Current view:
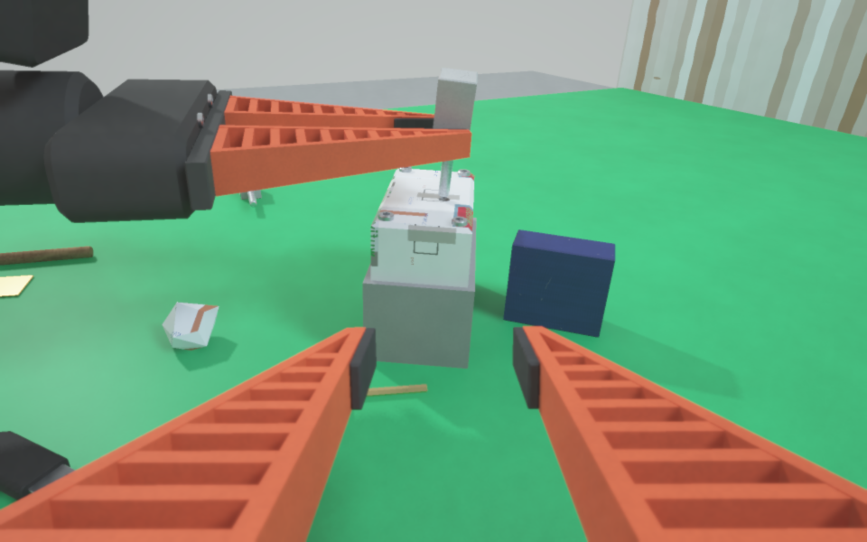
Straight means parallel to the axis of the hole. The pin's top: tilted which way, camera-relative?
Toward the camera.

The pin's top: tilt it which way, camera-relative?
Away from the camera.

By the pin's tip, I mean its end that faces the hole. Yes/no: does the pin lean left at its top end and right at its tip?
no
